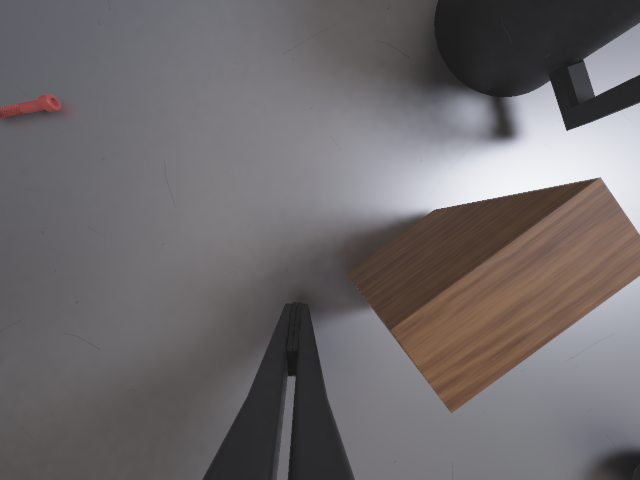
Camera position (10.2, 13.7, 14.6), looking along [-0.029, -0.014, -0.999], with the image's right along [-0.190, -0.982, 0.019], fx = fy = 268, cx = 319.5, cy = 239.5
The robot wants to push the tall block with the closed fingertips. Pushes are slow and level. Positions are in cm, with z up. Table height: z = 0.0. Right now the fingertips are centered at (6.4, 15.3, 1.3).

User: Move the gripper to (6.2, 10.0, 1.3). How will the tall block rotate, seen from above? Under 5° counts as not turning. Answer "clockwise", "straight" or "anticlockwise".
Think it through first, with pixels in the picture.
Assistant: The push goes from (297, 314) to (401, 297).
In the picture, it goes mostly right.
The center of mass is at (439, 270). Projected to the push's height, it's at (411, 261).
The push's line passes below the center of mass.
Pushing right, below the center of mass, turns it counterclockwise.
Answer: anticlockwise
